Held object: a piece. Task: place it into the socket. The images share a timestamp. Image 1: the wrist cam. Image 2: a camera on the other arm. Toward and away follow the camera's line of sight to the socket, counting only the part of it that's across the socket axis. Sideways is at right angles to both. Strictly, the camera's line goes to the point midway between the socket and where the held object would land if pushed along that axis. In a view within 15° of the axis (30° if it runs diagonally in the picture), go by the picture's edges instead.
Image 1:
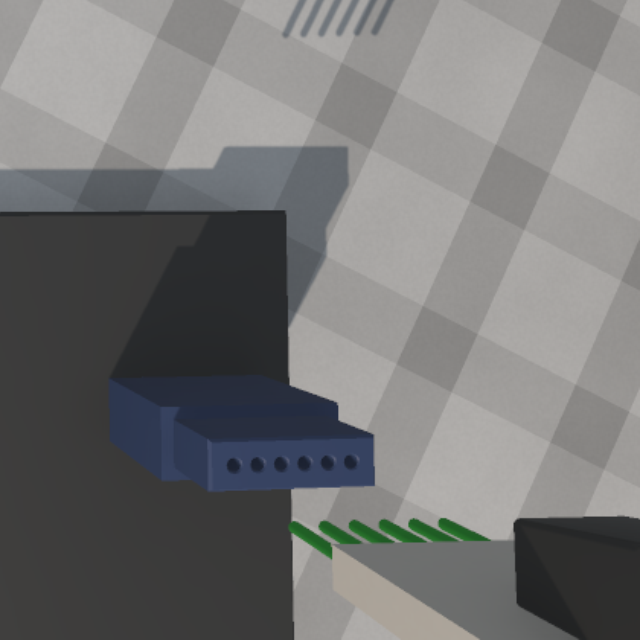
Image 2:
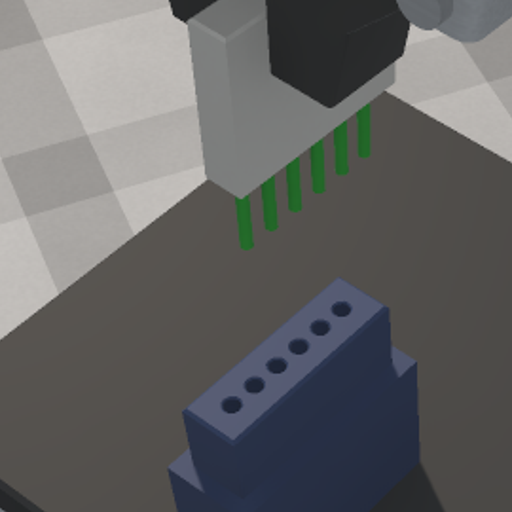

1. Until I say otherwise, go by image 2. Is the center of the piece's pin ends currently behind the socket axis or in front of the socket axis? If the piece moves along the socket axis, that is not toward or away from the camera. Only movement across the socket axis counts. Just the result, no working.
behind
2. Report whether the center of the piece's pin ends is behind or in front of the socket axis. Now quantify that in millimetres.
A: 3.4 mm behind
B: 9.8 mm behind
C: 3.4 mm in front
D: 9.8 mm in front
A
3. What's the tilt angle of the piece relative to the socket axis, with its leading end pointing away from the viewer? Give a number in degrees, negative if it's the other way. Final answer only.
-1
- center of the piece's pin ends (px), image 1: [369, 525]
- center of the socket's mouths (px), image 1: [293, 463]
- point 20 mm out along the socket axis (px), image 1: [412, 525]
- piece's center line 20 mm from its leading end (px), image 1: [545, 624]
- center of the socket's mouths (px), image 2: [288, 355]
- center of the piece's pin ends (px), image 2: [307, 198]
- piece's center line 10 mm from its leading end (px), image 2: [302, 122]
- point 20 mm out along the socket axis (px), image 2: [271, 225]
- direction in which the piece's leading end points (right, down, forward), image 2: [-0.07, 0.60, 0.79]
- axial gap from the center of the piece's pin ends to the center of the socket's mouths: 20.0 mm
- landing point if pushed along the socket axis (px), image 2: [320, 328]
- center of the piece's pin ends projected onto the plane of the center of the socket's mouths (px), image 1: [259, 463]
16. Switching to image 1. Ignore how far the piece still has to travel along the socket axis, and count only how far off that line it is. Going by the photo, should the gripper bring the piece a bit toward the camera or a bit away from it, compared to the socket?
A bit away from the camera, 4.5 mm.
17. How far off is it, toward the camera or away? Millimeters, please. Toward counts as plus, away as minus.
+4.5 mm
